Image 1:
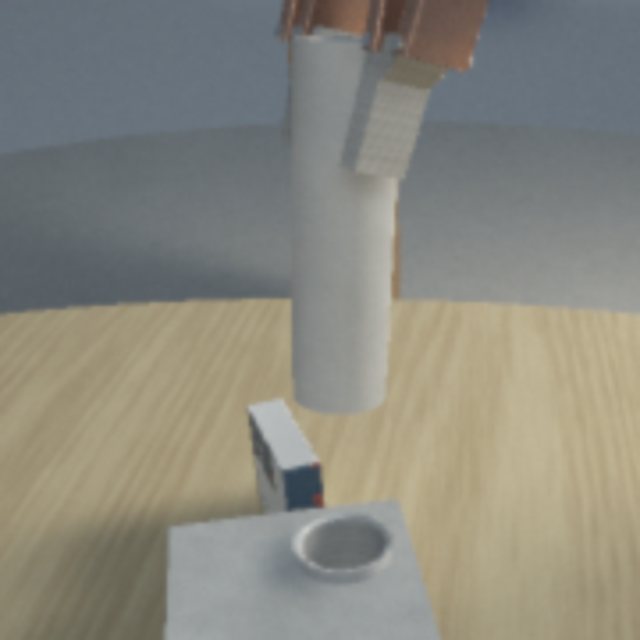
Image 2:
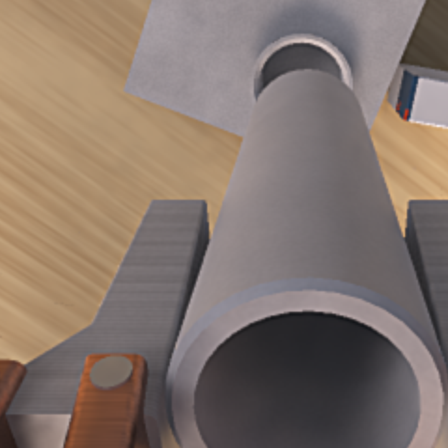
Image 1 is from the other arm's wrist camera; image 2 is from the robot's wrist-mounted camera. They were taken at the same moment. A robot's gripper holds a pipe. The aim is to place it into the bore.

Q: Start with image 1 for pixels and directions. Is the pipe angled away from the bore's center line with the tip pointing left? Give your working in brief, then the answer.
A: Tip at (339, 393)
50 mm back along its center line: (342, 260)
If it were straight, that would be at (331, 262)
The difference has a component of 10.9 px right
At about 3.08 px/mm, that's 10.9 / 3.08 = 3.5 mm
Its back end leans asin(3.5 / 50) = 4° that way, so its tip points left
Answer: yes

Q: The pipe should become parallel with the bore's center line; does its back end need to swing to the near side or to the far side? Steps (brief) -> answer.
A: If it were straight, the pipe would be seen about 62° from end-on
It's seen about 64° from end-on
Its back end leans 64 - 62 = 2° to the far side, so its tip points to the near side
Answer: near side

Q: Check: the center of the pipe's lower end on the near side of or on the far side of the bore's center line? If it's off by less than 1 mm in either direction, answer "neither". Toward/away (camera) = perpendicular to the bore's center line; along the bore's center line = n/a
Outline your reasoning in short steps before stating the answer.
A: Tip at (339, 393), bore at (343, 540)
Gap along the axis ≈ 63.7 mm
Pushed straight in, it lands at (347, 535)
Its miss has a component of 5.2 px to the far side
Scale that way ≈ 1.54 px/mm
Offset = 5.2 / 1.54 = 3.4 mm
Answer: far side

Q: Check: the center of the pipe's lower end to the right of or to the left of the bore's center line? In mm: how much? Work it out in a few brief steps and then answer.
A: Tip at (339, 393), bore at (343, 540)
Gap along the axis ≈ 63.7 mm
Pushed straight in, it lands at (347, 535)
Its miss has a component of 4.8 px right
Scale that way ≈ 2.53 px/mm
Offset = 4.8 / 2.53 = 1.9 mm
Answer: 1.9 mm right
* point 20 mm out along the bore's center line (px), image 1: (340, 499)
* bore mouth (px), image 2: (301, 87)
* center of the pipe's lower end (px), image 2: (307, 125)
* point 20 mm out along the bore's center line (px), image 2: (301, 94)
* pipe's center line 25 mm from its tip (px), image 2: (307, 151)
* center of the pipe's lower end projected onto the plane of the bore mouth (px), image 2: (307, 95)

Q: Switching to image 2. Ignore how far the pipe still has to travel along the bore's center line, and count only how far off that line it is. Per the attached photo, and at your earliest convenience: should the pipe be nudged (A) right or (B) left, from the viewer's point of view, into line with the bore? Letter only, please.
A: B

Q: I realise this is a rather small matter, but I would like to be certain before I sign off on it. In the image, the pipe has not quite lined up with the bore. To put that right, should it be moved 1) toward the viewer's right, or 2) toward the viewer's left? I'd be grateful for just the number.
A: 2
